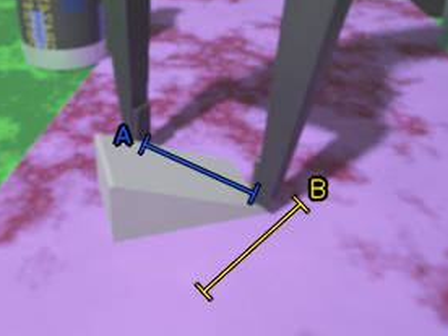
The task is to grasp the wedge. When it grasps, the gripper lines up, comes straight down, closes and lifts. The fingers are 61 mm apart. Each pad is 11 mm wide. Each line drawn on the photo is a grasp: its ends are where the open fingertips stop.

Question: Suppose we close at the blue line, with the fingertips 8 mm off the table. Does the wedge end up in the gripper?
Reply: No
